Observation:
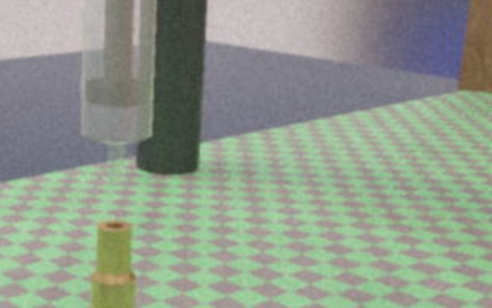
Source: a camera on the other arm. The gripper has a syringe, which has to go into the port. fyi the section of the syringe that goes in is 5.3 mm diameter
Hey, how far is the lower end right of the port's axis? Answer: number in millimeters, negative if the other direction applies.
-0.1
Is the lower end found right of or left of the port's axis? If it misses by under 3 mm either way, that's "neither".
neither
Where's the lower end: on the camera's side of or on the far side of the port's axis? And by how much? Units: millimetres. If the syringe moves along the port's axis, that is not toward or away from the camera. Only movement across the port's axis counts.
camera's side, 0.4 mm
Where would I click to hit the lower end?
[115, 184]
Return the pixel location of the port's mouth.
[114, 225]
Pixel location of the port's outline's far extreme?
[114, 222]
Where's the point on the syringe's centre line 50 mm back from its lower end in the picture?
[118, 31]
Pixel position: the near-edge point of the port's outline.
[114, 228]
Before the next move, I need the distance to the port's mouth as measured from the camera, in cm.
29.0 cm
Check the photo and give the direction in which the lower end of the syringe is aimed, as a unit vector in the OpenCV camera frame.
[0.00, 0.95, 0.31]
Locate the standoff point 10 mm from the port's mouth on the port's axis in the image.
[115, 197]
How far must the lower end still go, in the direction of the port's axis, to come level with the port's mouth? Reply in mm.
14.7 mm
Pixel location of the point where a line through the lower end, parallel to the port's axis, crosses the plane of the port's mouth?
[114, 225]
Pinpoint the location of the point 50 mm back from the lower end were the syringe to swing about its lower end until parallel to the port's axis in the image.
[118, 31]
